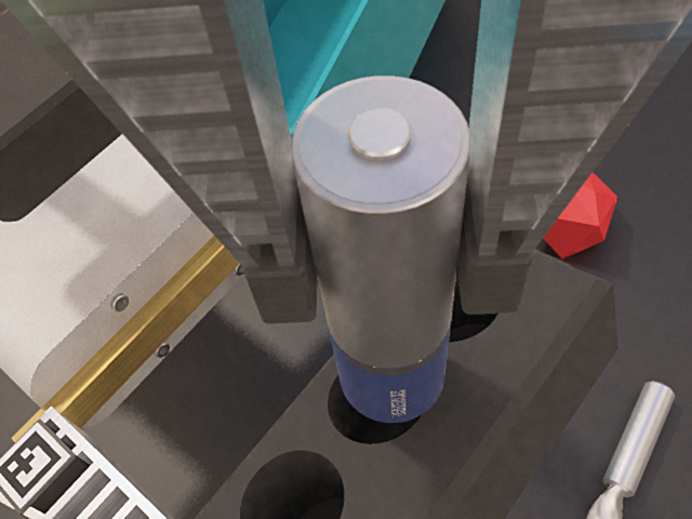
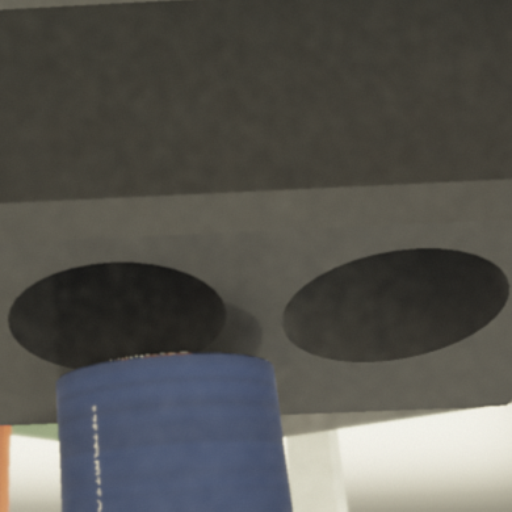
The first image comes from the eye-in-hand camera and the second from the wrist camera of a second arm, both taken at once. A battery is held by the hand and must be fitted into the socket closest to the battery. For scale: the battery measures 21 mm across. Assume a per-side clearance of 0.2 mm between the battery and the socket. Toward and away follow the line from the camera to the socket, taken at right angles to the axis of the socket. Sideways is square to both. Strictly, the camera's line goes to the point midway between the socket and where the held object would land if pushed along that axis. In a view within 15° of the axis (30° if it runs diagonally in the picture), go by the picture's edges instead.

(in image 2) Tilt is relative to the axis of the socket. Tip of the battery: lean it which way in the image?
Right
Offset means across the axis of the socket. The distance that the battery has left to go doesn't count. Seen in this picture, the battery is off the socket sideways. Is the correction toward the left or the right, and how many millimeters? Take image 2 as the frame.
Toward the left, 4 mm
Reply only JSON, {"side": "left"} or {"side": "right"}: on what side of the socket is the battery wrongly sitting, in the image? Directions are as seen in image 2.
{"side": "right"}
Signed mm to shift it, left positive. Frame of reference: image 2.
4 mm
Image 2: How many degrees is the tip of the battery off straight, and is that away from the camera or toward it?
16°, toward the camera
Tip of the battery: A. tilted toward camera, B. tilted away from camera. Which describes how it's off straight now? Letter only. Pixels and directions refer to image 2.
A
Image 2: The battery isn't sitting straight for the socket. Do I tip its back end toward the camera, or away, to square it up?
Toward
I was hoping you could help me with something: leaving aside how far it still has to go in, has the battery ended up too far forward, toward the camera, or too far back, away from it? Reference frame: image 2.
back
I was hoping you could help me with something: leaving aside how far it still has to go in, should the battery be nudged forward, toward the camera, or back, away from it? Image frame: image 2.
forward
